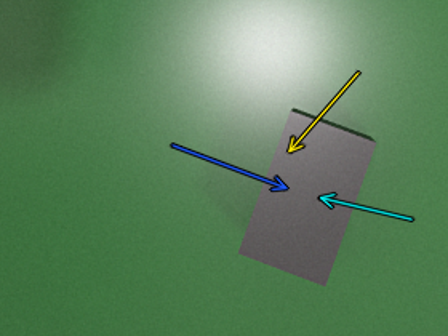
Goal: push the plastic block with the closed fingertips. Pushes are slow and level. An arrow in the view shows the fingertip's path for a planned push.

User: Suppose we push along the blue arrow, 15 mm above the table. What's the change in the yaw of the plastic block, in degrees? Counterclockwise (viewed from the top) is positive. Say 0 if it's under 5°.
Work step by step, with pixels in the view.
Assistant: The push goes from (172, 145) to (286, 188).
In the view, it goes mostly right.
The center of mass is at (308, 191).
The push's line passes through the center of mass.
Pushing right, through the center of mass, slides it with almost no turn.
Answer: 0
